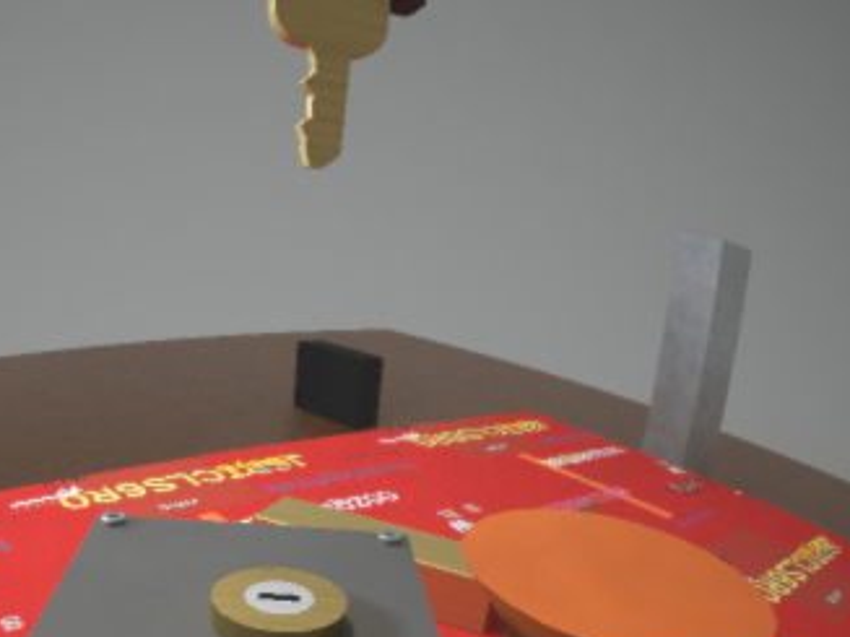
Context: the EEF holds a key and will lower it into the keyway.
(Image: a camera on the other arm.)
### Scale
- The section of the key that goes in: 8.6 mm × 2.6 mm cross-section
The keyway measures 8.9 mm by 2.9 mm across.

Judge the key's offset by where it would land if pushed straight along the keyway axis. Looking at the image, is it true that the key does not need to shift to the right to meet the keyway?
Yes
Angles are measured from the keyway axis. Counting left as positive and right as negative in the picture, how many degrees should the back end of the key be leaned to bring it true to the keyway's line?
3°
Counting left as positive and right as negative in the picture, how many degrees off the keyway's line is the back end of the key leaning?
-3°
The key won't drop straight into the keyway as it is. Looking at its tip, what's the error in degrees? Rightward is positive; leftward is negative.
-3°
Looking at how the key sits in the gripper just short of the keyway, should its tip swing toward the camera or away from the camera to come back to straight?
Its tip should swing 6° away from the camera.
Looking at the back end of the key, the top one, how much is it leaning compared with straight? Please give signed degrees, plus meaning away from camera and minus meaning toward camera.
+6°
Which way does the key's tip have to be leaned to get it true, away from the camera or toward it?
Away
